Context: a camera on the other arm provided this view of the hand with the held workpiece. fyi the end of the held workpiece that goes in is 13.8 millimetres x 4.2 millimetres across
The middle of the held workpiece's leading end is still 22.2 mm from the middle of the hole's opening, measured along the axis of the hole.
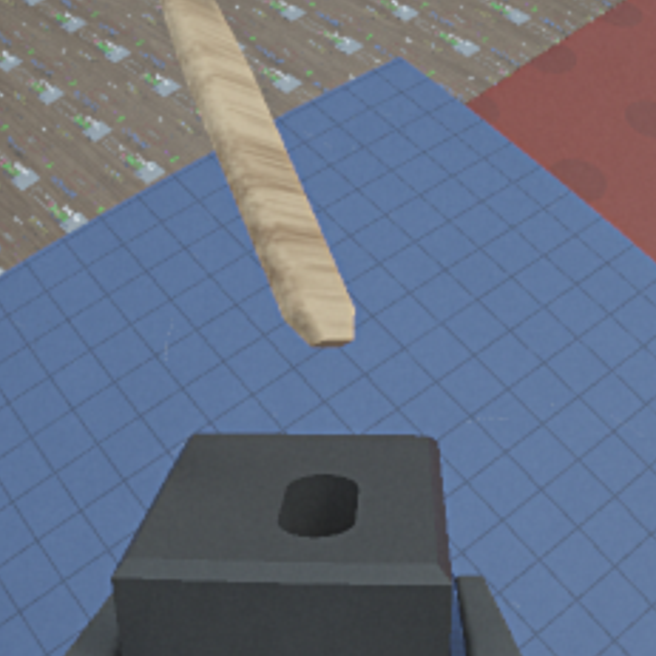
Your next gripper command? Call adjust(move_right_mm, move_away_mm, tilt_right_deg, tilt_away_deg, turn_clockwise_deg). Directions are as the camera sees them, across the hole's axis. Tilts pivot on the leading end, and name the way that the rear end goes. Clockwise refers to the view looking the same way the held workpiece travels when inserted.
adjust(-2.0, 1.4, 21, -28, -22)
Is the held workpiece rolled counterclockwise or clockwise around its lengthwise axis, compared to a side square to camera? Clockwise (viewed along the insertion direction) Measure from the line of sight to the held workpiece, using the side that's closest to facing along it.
clockwise
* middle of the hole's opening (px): [319, 503]
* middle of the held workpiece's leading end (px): [332, 343]
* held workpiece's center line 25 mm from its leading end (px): [259, 169]
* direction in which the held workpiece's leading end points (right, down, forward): [0.38, 0.92, -0.09]
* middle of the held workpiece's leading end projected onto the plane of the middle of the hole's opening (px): [335, 508]
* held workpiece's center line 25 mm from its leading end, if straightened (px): [330, 138]
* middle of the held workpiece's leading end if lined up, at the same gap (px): [316, 340]
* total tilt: 35°
